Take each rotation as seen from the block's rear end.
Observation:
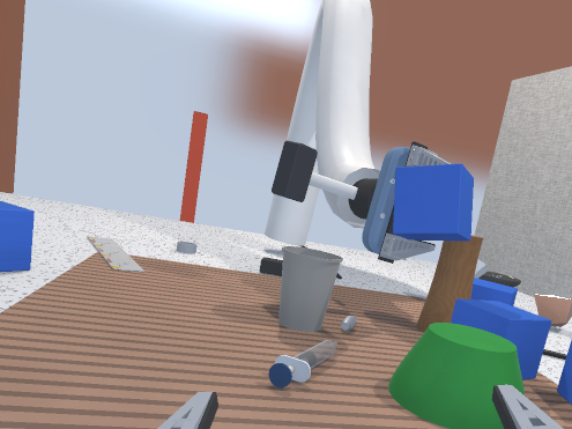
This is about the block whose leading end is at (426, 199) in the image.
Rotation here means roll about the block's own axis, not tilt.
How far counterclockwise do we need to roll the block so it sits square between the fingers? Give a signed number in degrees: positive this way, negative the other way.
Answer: 15
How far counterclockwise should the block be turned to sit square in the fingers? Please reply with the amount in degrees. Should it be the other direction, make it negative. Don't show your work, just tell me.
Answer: 15
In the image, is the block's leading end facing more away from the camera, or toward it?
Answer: toward
